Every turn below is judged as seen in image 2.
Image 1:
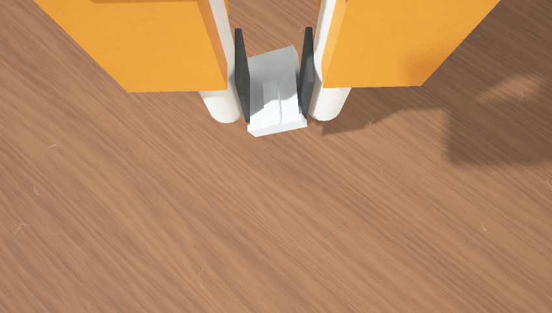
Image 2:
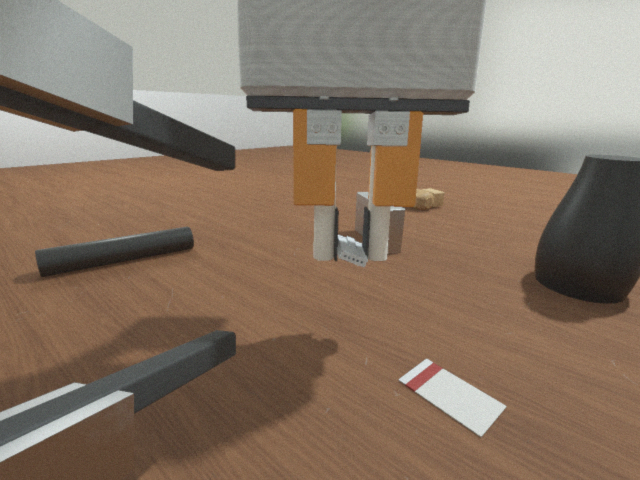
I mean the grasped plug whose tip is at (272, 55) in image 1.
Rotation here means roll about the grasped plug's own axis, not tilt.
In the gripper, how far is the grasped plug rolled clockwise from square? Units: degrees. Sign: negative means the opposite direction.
21

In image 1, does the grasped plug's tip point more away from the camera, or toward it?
Away

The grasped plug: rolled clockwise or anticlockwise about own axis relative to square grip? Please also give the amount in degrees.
21 degrees clockwise
